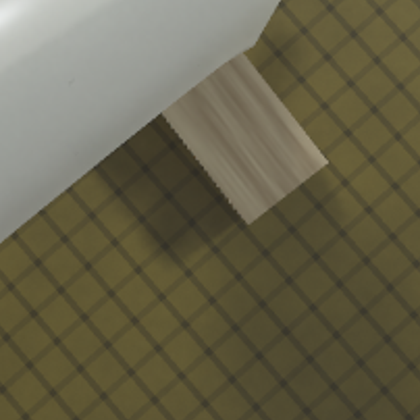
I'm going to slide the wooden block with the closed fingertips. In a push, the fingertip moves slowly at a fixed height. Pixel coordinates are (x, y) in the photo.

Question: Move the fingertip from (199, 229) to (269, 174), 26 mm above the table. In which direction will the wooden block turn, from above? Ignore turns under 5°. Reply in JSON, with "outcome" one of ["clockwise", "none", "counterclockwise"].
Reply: {"outcome": "counterclockwise"}
